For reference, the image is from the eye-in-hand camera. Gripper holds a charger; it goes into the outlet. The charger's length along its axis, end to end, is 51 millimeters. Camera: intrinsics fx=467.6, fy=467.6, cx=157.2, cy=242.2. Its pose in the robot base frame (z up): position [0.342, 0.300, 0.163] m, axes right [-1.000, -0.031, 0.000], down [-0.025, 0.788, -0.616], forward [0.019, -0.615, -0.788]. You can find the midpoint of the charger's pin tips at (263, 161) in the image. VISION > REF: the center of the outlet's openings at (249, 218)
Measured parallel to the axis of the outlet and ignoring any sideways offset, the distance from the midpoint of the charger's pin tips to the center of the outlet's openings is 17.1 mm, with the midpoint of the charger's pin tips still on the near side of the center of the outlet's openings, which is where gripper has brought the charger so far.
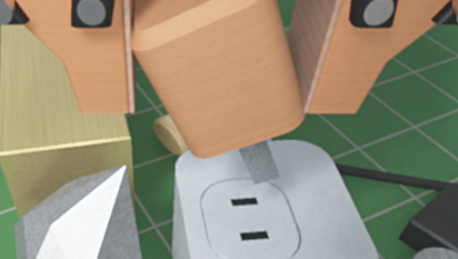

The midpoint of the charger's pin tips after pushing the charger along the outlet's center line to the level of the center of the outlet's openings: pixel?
(252, 206)

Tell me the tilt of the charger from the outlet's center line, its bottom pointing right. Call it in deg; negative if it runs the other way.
+23

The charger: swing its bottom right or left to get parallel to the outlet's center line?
Left

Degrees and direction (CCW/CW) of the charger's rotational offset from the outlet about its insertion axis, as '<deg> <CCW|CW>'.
6 CW

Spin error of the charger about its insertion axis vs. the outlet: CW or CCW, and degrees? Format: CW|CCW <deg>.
CW 6

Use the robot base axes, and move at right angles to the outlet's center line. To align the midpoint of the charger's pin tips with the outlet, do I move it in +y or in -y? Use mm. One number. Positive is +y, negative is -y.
+5

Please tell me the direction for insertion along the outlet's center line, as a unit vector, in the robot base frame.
[0.00, 0.00, -1.00]

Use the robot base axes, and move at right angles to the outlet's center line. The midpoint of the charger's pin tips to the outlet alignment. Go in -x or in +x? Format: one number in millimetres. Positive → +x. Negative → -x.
+1

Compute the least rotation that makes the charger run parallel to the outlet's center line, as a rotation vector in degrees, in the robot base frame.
[5, -25, 0]

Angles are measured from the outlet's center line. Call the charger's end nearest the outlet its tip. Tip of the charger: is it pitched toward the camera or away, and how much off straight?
Away, 12°

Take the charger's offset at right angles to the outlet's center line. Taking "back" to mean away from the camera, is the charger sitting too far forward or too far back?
too far back

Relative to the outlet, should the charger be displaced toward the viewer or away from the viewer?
Toward the viewer

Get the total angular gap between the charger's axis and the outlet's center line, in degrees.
26°
